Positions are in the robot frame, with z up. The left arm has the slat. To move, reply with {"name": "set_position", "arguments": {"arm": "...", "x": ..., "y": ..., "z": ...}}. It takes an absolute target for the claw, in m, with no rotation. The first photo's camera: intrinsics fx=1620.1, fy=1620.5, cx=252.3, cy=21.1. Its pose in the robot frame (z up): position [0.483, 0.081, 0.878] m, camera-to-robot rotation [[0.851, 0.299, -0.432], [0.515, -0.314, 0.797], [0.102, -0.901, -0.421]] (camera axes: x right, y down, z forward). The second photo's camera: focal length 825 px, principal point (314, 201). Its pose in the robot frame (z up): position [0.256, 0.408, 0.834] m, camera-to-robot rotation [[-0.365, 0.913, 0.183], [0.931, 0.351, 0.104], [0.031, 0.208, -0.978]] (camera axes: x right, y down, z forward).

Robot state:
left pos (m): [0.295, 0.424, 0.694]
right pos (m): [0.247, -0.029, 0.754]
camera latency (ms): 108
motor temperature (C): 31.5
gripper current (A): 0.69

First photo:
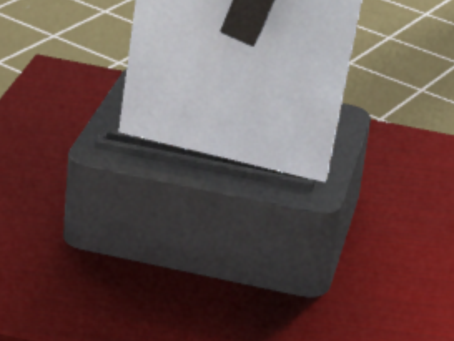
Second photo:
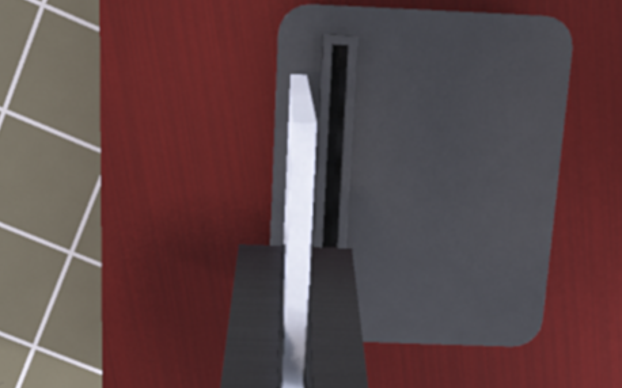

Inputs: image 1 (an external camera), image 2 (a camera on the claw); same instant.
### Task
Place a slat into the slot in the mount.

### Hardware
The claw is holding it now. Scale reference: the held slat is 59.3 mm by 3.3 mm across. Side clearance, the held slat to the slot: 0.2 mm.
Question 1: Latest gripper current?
0.69 A
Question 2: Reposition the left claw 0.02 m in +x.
{"name": "set_position", "arguments": {"arm": "left", "x": 0.315, "y": 0.424, "z": 0.694}}
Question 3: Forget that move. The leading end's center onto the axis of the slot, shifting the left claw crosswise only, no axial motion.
{"name": "set_position", "arguments": {"arm": "left", "x": 0.286, "y": 0.431, "z": 0.694}}
